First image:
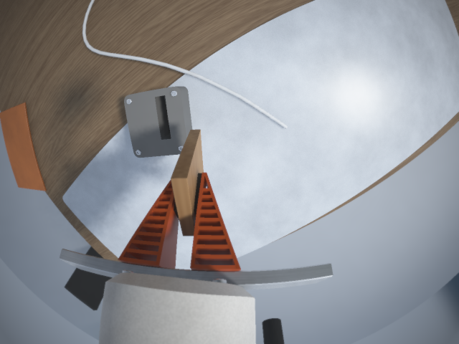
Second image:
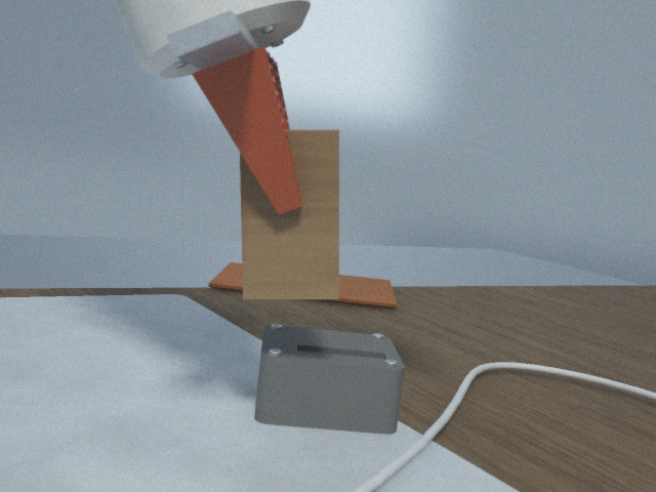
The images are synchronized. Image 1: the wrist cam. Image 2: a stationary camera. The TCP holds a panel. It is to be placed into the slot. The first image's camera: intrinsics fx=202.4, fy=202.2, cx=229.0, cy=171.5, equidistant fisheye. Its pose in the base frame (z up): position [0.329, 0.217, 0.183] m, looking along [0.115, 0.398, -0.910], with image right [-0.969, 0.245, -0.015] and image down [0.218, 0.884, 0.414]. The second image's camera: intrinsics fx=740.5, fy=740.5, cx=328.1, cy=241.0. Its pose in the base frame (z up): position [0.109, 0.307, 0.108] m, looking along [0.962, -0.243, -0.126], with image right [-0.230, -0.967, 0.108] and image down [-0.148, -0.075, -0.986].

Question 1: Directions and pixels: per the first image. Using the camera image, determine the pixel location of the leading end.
[197, 152]
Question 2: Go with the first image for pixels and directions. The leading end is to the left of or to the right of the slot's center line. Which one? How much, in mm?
Right, 32 mm
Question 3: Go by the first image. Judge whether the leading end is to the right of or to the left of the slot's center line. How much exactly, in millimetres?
Right, 32 mm
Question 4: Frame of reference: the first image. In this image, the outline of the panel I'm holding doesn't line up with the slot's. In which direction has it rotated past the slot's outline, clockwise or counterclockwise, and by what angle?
Clockwise, 4°.
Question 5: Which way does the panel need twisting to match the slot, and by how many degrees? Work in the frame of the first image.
Counterclockwise, 4°
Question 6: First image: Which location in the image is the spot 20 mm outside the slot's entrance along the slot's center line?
[153, 122]
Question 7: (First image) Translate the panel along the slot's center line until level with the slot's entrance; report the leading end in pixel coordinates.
[202, 142]
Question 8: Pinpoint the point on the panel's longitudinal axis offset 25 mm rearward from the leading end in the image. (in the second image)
[290, 228]
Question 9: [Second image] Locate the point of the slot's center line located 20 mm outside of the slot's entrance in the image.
[347, 303]
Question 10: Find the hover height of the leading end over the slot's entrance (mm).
27 mm
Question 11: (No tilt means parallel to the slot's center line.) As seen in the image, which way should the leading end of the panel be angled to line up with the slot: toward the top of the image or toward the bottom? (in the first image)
bottom
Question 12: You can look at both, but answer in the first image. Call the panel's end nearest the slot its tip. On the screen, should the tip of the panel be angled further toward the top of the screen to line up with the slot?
No
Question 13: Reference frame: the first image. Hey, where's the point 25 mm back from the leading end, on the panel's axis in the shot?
[193, 171]
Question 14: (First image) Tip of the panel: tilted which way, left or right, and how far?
3° to the left
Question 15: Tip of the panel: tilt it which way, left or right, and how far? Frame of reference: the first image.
3° to the right
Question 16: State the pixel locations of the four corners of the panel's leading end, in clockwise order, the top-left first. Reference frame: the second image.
[245, 294], [339, 295], [339, 299], [243, 299]
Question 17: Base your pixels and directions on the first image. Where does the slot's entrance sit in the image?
[162, 118]
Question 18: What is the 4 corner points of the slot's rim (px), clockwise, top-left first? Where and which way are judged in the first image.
[154, 96], [165, 95], [171, 138], [161, 139]
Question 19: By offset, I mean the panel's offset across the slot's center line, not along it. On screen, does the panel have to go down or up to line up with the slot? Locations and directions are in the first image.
Up
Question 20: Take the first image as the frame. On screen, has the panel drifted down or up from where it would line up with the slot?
Down
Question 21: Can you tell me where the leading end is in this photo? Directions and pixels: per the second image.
[291, 297]
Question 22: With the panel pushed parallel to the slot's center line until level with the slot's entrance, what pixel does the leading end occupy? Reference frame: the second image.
[284, 369]
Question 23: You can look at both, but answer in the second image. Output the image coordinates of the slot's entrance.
[341, 351]
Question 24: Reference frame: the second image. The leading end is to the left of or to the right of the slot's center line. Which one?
Left
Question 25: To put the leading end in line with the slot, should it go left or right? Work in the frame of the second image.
Right
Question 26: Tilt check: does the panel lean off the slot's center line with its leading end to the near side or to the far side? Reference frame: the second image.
Far side
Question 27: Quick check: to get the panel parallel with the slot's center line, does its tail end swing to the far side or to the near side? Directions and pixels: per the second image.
Far side
